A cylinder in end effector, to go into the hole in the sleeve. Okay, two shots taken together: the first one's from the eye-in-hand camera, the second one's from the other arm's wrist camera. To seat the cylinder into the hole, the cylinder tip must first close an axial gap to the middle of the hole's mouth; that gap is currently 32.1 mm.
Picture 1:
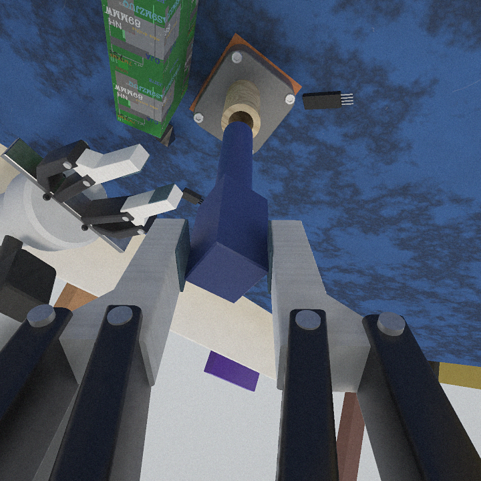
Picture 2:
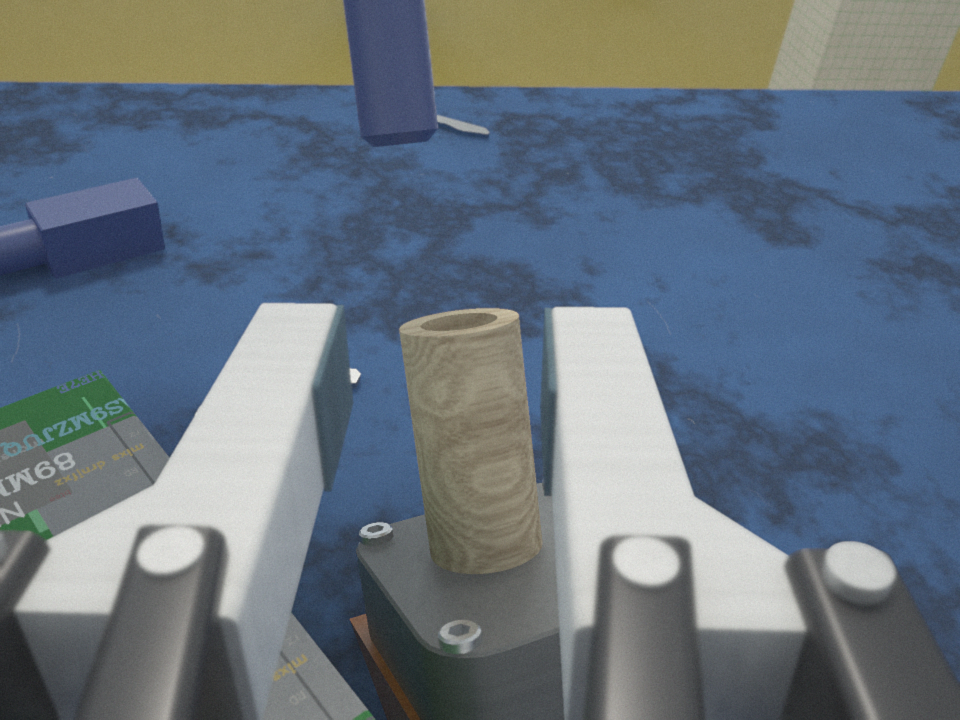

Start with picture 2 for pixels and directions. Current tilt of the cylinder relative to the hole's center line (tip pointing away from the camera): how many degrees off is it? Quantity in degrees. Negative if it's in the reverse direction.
0
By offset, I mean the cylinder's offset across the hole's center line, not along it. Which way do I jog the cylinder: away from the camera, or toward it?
toward
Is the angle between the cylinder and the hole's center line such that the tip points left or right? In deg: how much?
left, 1°
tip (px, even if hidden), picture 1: [238, 133]
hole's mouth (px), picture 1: [240, 123]
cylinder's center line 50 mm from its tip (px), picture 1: [233, 192]
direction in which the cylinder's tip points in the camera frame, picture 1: [0.04, -0.65, 0.76]
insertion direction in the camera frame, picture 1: [0.04, -0.64, 0.77]
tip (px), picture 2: [400, 144]
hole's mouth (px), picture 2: [458, 321]
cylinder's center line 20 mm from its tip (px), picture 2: [386, 24]
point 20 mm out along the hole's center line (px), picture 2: [445, 210]
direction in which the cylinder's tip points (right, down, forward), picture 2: [0.10, 0.96, 0.25]
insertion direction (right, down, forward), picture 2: [0.12, 0.96, 0.25]
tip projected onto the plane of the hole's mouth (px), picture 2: [424, 321]
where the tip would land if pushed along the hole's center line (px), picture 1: [240, 109]
